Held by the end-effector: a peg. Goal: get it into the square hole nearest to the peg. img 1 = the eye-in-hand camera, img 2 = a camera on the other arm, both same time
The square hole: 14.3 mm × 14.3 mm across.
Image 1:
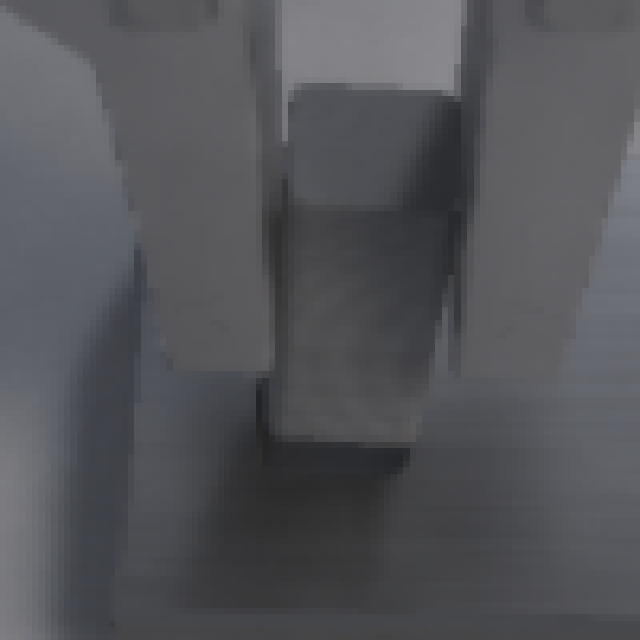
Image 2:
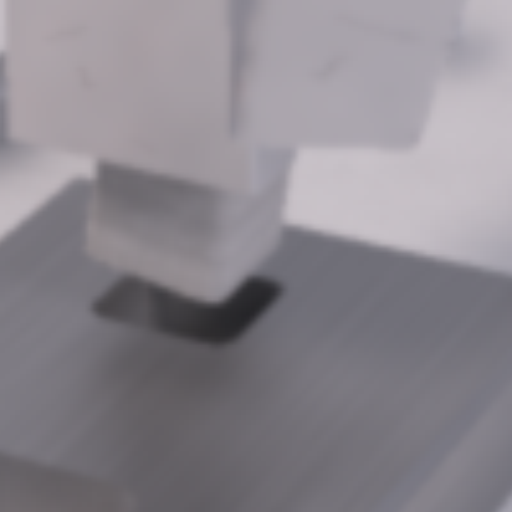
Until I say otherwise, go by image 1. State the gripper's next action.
Tilt the peg's back end 4.6 degrees left and 7.9 degrees towards the camera, pivoting on its lower end. Move the peg 1 mm left. Then guide it straight in.
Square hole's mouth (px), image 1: [332, 408]
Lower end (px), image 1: [343, 381]
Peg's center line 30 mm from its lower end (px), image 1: [373, 158]
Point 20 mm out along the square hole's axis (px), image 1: [331, 299]
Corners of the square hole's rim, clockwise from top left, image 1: [258, 343], [406, 344], [408, 477], [254, 475]
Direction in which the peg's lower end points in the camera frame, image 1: [-0.03, 0.62, 0.78]
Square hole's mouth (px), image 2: [188, 298]
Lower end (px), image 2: [182, 246]
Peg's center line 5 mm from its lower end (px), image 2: [189, 200]
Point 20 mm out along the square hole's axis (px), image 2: [193, 97]
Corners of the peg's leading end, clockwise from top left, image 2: [77, 254], [149, 186], [286, 237], [217, 309]
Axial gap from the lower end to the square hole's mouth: 6 mm
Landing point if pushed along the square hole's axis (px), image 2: [181, 302]
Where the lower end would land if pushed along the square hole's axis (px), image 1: [342, 411]
